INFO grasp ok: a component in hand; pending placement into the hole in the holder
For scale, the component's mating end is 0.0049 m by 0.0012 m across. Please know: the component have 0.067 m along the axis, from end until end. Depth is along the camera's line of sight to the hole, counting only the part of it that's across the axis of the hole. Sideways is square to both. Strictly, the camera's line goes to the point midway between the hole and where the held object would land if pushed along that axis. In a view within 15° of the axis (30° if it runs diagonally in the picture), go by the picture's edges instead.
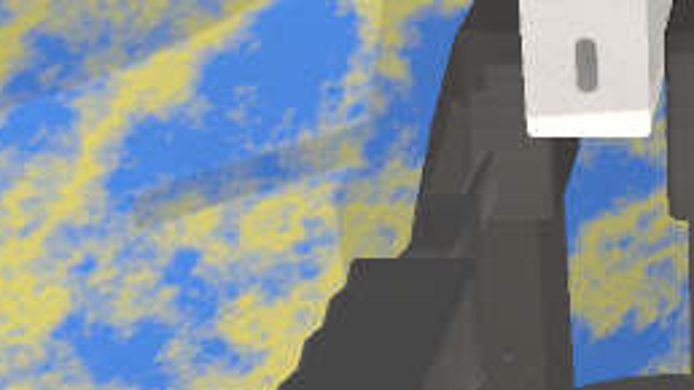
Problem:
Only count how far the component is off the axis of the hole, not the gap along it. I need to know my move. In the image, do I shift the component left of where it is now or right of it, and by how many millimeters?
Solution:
Right of it, 4.5 mm
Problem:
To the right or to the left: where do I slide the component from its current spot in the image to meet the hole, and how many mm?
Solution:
To the right, 4.5 mm
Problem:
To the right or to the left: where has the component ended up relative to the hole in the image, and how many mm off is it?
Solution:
To the left, 4.5 mm
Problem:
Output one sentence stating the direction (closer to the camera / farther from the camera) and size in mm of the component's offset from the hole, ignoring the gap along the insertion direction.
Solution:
The component is 8.6 mm farther from the camera.
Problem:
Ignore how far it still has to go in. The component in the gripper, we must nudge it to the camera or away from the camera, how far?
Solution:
To the camera, 8.6 mm.
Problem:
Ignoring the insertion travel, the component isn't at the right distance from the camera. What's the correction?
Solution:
Bring it closer to the camera.
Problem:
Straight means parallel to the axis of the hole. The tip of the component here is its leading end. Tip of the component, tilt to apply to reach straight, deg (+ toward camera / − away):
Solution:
2°
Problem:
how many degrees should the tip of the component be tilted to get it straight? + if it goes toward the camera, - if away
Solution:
+2°
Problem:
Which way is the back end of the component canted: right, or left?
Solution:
It's canted left.
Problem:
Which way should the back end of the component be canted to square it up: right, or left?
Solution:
It should be canted right.
